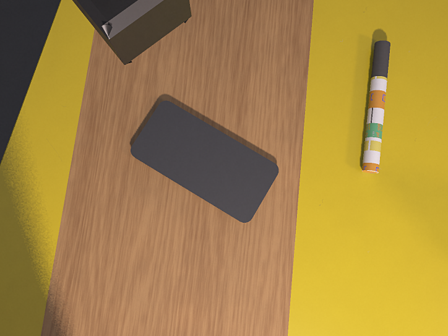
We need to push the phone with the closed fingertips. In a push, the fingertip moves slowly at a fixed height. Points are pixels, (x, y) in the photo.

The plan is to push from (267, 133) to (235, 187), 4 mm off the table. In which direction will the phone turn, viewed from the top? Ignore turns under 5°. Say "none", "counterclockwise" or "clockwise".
clockwise
